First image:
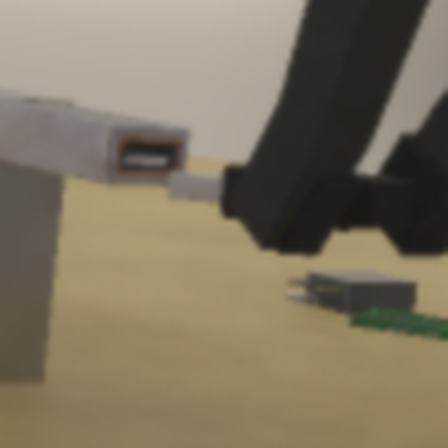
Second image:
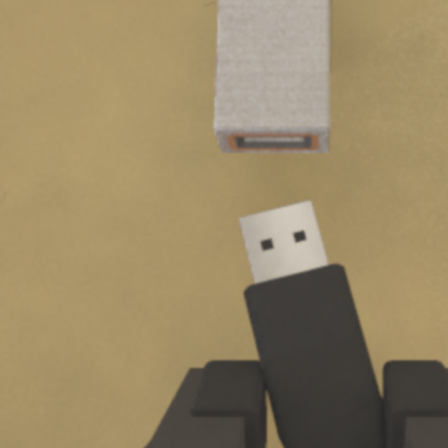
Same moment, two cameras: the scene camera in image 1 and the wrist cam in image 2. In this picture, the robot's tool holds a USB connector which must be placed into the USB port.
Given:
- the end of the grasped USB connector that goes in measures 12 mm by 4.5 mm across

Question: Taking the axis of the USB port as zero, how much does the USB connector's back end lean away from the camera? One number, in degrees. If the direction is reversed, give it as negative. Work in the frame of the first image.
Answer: 14.3
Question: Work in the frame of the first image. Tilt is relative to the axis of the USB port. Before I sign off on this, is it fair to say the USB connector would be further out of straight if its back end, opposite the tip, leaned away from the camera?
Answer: Yes
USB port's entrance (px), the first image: (149, 156)
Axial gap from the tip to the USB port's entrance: 10.9 mm
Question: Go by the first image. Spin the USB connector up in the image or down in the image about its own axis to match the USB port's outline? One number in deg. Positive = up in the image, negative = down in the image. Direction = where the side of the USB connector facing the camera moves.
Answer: 0.0
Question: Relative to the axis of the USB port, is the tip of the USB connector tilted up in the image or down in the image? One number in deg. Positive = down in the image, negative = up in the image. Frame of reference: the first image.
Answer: 5.3
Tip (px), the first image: (187, 185)
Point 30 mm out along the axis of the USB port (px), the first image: (262, 180)
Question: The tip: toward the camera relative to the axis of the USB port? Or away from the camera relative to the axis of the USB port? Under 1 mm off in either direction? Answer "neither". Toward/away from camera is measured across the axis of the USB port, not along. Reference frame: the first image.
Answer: neither
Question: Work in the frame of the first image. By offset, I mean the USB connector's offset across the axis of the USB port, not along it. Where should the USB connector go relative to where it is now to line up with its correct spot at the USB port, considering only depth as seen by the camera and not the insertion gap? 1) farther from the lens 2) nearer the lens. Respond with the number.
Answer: 2
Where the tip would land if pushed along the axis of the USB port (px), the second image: (276, 150)
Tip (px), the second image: (275, 212)
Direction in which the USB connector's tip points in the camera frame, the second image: [-0.26, -0.91, 0.33]
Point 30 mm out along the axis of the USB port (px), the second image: (270, 326)
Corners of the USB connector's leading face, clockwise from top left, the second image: (238, 216), (311, 198), (311, 209), (240, 226)
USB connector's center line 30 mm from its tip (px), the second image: (323, 392)
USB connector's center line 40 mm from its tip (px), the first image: (389, 206)
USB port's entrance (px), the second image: (273, 142)
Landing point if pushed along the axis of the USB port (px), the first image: (148, 176)
